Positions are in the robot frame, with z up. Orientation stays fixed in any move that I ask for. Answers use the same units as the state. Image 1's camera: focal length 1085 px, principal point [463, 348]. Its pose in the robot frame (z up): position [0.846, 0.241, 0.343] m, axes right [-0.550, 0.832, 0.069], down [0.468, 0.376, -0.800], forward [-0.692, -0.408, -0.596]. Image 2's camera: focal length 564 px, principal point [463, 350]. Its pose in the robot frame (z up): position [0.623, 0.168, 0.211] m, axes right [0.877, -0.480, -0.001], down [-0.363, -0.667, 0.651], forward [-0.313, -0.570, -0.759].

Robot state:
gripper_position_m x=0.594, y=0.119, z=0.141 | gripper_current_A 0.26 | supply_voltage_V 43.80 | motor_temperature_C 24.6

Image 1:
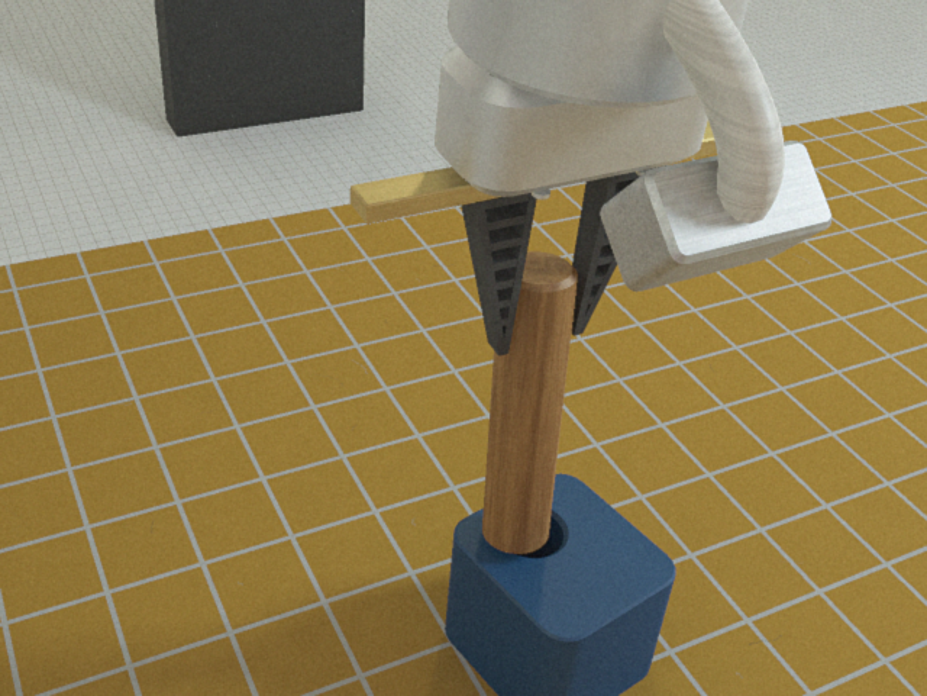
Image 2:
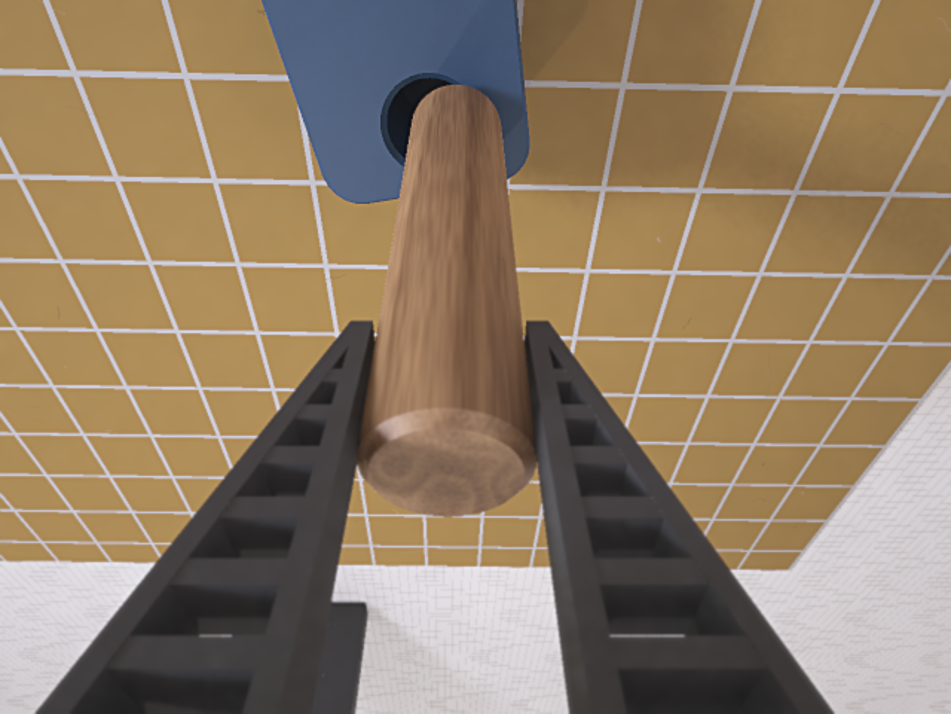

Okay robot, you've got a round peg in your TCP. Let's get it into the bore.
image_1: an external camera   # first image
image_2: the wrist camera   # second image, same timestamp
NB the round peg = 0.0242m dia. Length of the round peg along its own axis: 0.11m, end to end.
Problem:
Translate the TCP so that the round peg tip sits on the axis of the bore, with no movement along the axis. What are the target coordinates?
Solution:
x=0.588, y=0.122, z=0.141
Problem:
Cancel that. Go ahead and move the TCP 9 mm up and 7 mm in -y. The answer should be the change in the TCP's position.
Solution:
x=0.000, y=-0.007, z=0.009
